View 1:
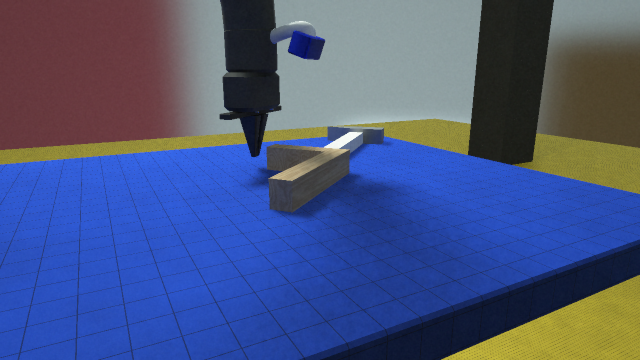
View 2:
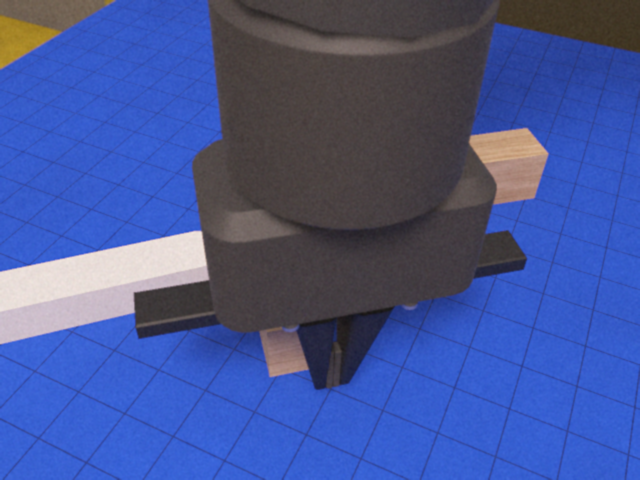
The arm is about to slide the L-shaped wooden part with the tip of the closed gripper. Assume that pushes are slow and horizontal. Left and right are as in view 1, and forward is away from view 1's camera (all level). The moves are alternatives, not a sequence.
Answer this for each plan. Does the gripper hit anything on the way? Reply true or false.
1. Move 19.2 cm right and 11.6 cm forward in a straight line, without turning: true
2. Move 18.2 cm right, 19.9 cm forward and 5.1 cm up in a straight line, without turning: false
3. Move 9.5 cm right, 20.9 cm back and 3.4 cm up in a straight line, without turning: false
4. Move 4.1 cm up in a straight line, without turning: false
